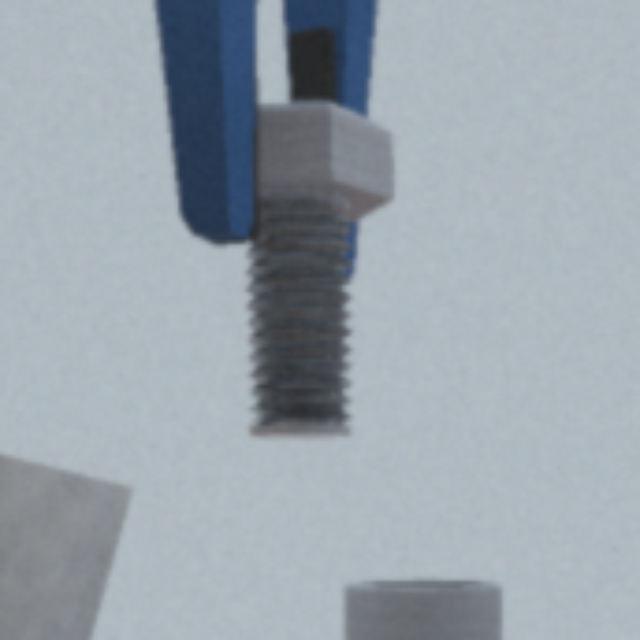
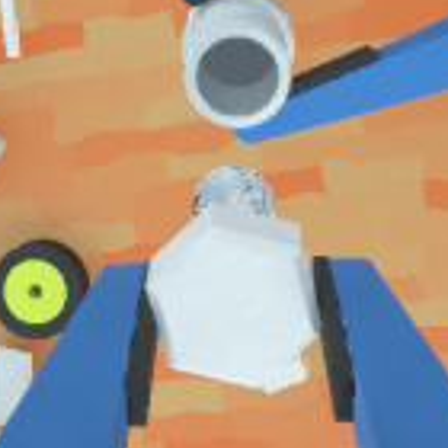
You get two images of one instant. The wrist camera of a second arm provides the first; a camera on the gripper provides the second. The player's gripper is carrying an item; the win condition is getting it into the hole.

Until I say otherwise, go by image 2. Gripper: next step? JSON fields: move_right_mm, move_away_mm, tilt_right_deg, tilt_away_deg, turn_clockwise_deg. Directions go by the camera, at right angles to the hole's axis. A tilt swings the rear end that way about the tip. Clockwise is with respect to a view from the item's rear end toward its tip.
{"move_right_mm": 0.3, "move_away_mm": -14.6, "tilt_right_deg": -1, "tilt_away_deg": 0, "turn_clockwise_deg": 0}
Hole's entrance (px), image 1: (422, 583)
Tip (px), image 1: (301, 435)
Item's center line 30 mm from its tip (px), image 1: (297, 167)
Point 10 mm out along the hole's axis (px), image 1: (422, 490)
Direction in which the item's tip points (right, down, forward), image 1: [0.01, 1.00, 0.02]
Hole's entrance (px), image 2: (237, 77)
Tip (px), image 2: (233, 201)
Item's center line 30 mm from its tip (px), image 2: (235, 295)
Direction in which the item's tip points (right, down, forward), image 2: [-0.01, -0.25, 0.97]
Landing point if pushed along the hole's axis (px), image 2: (234, 164)
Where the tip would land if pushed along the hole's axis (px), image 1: (301, 581)

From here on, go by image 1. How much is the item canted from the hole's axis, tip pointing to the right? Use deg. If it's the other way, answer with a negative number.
1
